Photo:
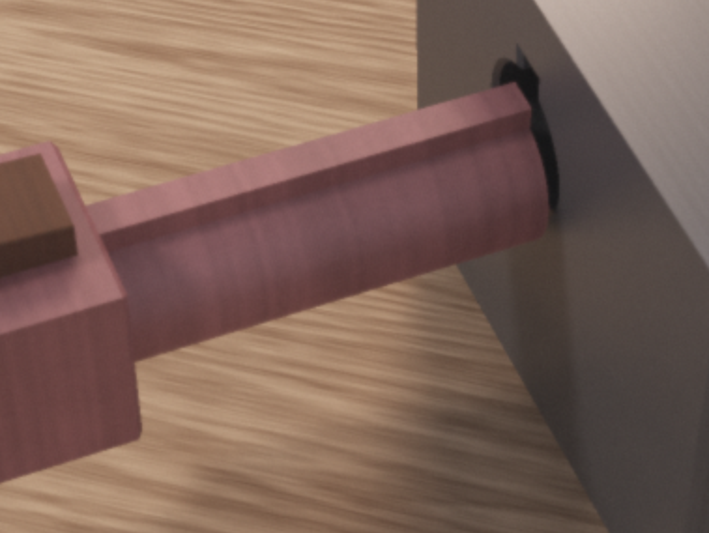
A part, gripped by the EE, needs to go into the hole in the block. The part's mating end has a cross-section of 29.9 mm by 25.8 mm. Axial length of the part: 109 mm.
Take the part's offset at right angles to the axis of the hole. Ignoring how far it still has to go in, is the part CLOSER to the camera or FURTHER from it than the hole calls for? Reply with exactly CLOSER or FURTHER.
FURTHER
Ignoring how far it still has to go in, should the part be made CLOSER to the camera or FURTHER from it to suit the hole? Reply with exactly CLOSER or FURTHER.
CLOSER
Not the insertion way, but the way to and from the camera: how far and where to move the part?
2.7 mm closer to the camera
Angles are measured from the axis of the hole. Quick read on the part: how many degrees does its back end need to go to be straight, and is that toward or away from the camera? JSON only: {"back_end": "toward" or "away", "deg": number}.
{"back_end": "away", "deg": 2}
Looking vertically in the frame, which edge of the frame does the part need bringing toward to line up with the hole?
The top edge
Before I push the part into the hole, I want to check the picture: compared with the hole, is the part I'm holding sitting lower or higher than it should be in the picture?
lower
